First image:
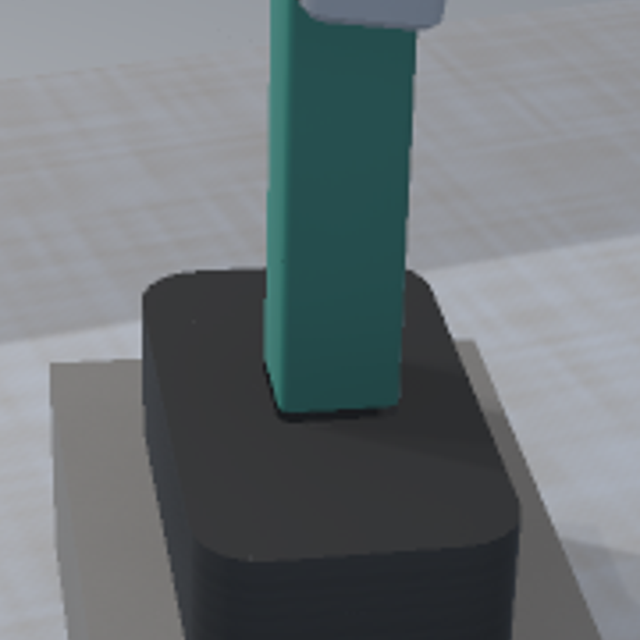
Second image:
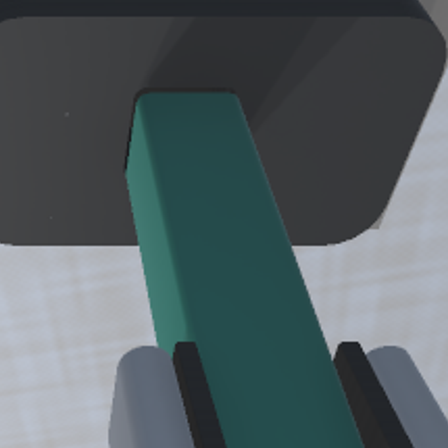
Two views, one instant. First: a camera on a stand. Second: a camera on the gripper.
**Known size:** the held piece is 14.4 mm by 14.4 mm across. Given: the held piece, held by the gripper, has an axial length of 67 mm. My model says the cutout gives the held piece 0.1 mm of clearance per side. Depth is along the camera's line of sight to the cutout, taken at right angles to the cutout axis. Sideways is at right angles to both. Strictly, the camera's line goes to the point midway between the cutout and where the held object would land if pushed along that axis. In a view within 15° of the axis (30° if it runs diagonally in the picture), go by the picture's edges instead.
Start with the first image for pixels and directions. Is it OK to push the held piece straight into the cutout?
Yes. It's lined up and straight, so push it straight in.
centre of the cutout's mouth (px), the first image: (330, 387)
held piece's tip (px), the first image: (331, 378)
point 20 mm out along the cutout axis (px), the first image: (335, 240)
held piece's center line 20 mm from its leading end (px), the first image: (336, 230)
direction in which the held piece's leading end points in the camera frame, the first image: [-0.06, 0.85, 0.53]
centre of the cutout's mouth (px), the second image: (178, 134)
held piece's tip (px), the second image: (180, 139)
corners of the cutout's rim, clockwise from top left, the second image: (135, 87), (239, 87), (218, 178), (122, 178)
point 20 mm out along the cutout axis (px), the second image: (200, 217)
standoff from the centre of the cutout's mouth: 1 mm
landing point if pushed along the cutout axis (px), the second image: (179, 134)
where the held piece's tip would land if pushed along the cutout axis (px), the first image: (330, 388)
